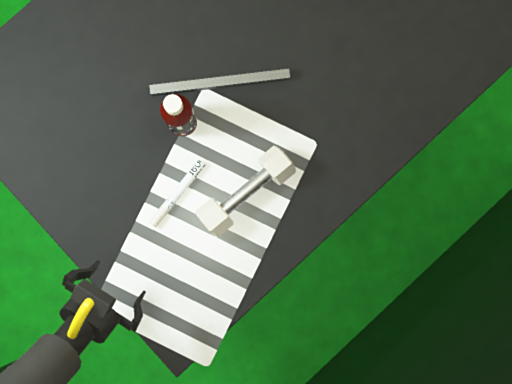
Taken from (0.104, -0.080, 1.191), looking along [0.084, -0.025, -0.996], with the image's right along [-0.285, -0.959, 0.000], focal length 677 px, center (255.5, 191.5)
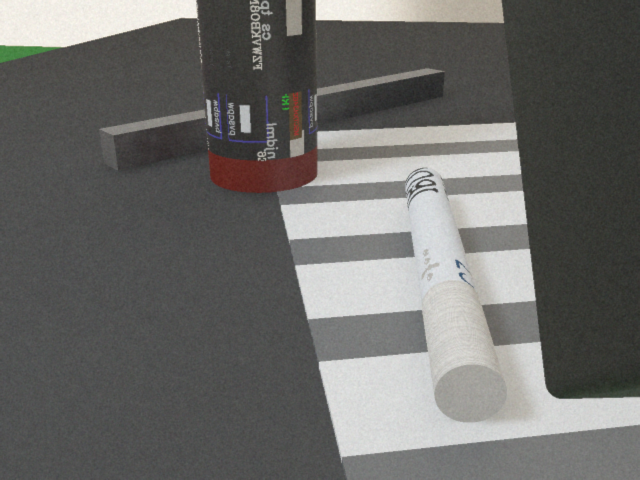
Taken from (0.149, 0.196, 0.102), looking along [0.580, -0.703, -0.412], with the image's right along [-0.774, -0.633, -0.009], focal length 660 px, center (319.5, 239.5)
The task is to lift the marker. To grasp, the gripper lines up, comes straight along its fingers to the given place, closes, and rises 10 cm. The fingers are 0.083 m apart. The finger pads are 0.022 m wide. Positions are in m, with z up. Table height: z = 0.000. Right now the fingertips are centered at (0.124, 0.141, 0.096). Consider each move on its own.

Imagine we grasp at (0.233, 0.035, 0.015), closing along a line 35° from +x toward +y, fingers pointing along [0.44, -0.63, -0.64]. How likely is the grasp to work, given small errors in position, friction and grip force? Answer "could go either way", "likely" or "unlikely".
likely

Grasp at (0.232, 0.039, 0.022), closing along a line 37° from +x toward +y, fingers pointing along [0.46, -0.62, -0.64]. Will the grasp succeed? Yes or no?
No

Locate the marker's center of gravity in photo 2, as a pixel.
(440, 259)

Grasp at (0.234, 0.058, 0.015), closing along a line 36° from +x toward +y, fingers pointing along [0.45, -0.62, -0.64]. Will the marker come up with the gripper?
Yes.

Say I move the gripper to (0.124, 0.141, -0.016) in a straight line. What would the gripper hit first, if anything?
The table
